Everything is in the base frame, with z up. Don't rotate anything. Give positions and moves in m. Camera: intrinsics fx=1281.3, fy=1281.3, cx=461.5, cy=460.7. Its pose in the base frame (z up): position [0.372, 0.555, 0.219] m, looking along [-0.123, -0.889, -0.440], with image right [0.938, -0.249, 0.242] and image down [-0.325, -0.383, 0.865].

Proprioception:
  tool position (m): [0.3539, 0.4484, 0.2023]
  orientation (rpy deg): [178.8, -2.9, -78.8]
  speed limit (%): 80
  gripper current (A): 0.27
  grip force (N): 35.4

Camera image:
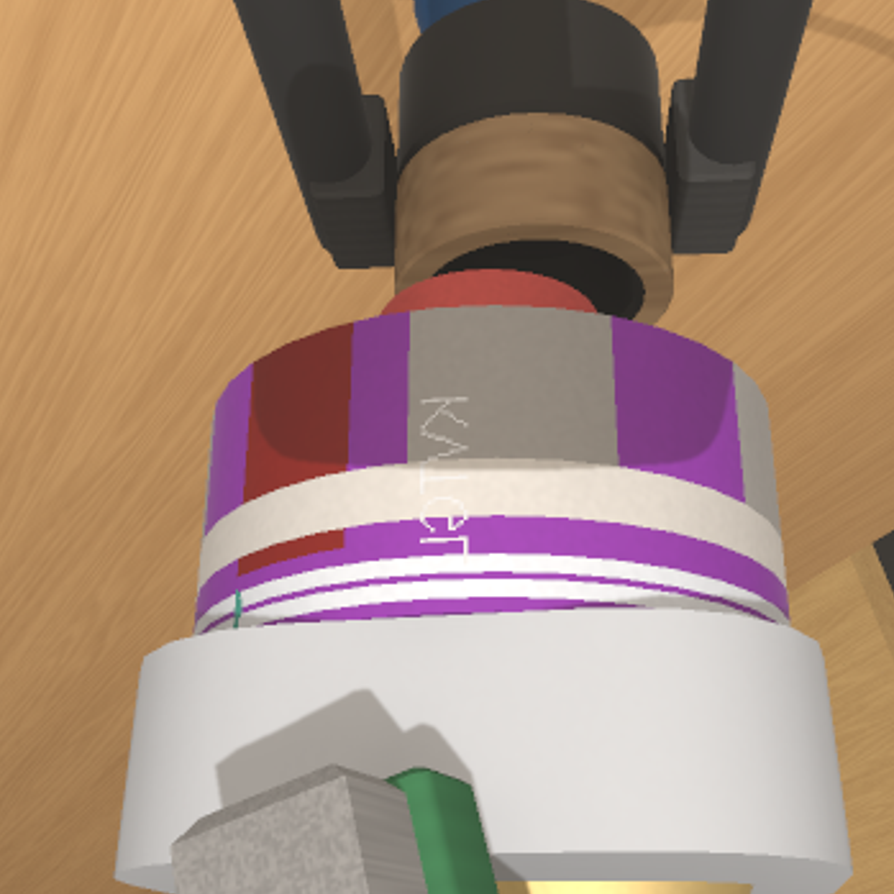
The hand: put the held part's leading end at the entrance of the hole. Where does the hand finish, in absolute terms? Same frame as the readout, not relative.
[0.3583, 0.4332, 0.1916]

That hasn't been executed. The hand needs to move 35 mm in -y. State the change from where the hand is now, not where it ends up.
[0.0000, -0.0350, 0.0000]
